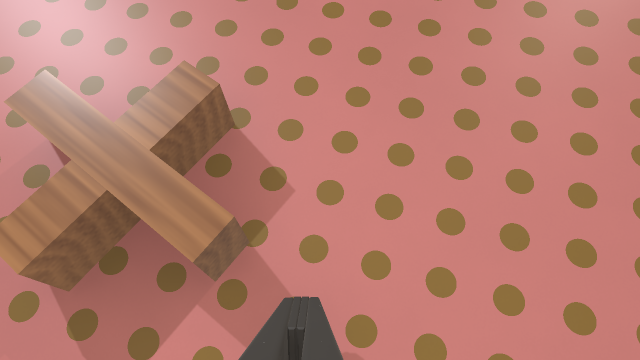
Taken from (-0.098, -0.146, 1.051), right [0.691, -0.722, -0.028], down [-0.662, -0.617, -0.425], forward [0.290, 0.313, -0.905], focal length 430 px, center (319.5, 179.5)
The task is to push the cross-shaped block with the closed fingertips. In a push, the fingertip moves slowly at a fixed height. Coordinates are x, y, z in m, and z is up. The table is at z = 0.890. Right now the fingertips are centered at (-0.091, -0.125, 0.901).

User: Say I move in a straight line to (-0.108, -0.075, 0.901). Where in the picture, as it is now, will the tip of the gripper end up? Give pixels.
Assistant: (170, 254)

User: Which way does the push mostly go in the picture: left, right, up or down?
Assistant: left

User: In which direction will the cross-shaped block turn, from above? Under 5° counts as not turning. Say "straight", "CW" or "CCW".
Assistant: CW

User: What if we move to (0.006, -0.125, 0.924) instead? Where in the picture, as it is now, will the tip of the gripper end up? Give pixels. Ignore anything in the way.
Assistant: (490, 100)
